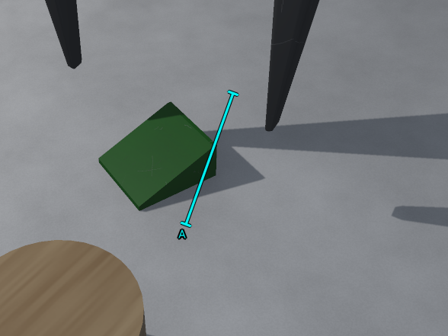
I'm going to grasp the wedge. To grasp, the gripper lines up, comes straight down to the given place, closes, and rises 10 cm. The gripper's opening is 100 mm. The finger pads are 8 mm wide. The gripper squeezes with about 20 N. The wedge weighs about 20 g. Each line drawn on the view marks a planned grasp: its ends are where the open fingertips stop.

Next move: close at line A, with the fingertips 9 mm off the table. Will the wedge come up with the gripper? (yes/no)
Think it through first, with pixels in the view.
Open fingertips: (185, 224) and (233, 93)
Way in: clear.
The fingers overlap it by 11 mm from their tips.
They meet a corner or a slope.
That's too steep for friction to hold.
Answer: no
